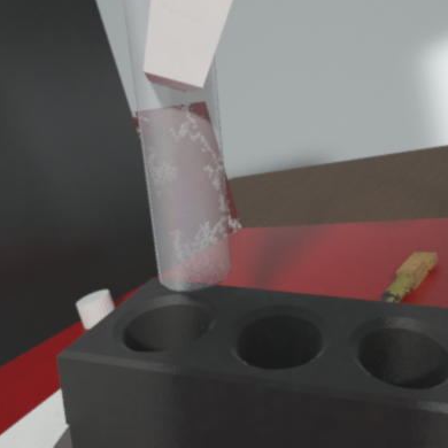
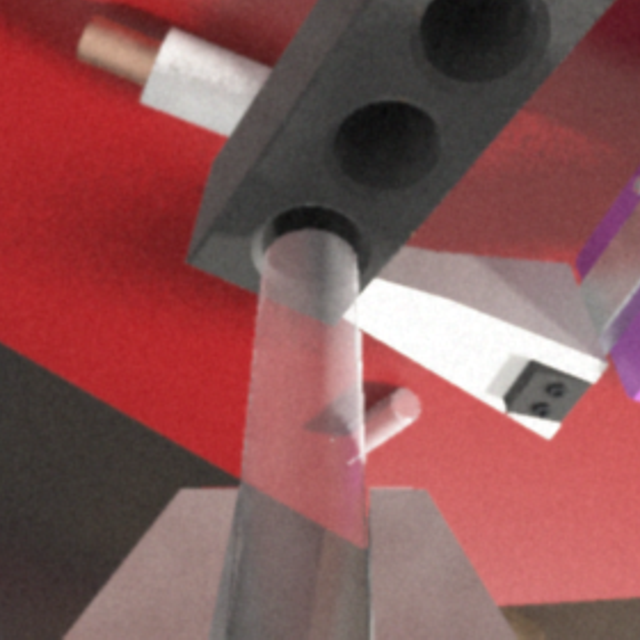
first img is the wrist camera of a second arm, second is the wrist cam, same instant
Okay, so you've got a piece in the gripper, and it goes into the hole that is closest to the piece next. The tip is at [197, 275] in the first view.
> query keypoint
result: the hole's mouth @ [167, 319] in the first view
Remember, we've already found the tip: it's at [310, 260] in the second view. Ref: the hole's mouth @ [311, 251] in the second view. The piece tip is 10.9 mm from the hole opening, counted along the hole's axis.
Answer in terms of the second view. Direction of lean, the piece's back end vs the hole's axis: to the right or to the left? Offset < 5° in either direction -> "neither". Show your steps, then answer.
Tip at [310, 260]
50 mm back along its center line: [301, 541]
If it were straight, that would be at [290, 531]
The difference has a component of 11.3 px to the right
At about 7.73 px/mm, that's 11.3 / 7.73 = 1.5 mm
Its back end leans asin(1.5 / 50) = 2° that way, so its tip points to the left
So: neither
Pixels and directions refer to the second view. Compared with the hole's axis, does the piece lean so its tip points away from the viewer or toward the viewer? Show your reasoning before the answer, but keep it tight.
If it were straight, the piece would be seen about 43° from end-on
It's seen about 46° from end-on
Its back end leans 46 - 43 = 3° away from the viewer, so its tip points toward the viewer
So: toward
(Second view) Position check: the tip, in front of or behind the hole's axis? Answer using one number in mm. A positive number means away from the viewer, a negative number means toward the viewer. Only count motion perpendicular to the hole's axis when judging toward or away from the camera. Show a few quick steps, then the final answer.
The second view: tip at [310, 260], hole at [311, 251]
The first view: tip at [197, 275], hole at [167, 319]
Let g be the gap along the axis, d the offset away from the second view's camera, and s the offset to the right in the second view
s ≈ -0.1 mm
In the second view it looks 1.7 mm out along the axis: 0.67 g + 0.74 d = 1.7
In the first view it looks 7.5 mm across the axis (right is positive): -1.0 d - 0.09 s = 7.5
Solving: g = 10.8 mm, d = -7.5 mm
So: -7.5
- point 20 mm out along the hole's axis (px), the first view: [161, 243]
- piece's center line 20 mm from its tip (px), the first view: [188, 198]
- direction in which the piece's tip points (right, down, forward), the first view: [0.02, 0.97, 0.24]
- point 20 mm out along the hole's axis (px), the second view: [305, 327]
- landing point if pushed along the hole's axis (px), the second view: [313, 222]
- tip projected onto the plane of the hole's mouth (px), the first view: [199, 314]
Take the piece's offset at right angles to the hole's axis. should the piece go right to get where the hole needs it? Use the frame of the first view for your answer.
no
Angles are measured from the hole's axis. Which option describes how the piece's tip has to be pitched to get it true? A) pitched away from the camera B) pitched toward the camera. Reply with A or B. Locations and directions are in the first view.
B
